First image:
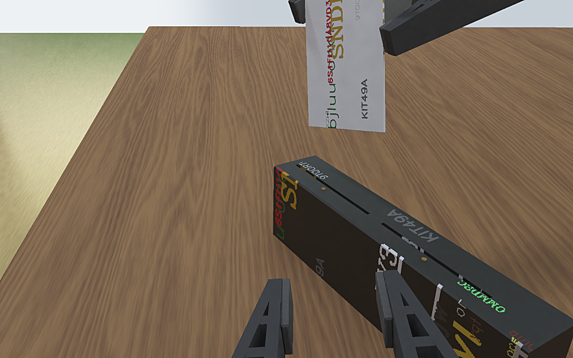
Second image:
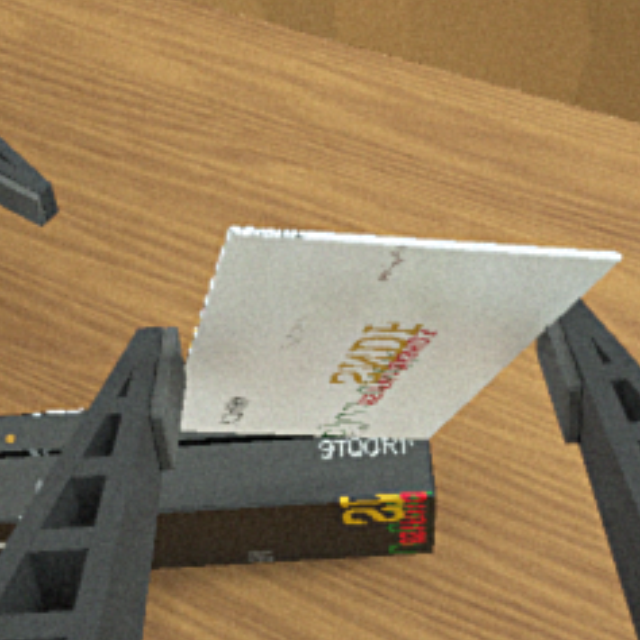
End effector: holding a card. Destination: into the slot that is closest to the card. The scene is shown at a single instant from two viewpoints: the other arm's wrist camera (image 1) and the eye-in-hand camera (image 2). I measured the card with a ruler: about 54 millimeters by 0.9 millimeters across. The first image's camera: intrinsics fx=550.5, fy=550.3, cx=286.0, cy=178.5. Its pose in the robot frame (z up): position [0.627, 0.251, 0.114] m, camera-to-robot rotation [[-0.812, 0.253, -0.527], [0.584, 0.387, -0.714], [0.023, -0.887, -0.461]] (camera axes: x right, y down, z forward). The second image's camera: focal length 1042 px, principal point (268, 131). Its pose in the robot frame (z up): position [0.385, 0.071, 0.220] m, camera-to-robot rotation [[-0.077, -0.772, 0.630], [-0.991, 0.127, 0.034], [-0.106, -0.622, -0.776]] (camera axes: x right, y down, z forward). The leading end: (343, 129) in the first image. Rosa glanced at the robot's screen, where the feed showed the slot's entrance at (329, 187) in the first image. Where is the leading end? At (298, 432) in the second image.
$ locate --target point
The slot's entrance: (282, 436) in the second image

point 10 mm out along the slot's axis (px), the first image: (331, 167)
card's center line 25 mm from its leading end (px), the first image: (342, 73)
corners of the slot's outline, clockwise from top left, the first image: (296, 165), (298, 164), (369, 212), (366, 213)
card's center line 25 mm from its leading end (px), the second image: (326, 392)
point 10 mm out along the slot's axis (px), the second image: (278, 418)
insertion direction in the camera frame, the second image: [0.11, 0.62, 0.78]
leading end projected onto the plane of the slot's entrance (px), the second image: (307, 478)
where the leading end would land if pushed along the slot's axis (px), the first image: (339, 177)
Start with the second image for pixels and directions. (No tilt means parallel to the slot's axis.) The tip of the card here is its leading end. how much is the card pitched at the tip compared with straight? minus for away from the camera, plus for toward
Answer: -9°
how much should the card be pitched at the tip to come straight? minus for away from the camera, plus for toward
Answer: +9°
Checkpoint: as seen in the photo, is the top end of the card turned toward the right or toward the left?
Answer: right
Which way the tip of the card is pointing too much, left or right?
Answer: It points too much to the left.
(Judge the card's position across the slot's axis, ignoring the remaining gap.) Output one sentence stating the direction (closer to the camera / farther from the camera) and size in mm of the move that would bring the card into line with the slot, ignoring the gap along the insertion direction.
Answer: Move it 10.6 mm farther from the camera.
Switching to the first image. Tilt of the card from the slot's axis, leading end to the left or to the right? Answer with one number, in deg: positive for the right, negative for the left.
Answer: 5
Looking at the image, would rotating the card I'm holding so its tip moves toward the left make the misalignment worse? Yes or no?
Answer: No
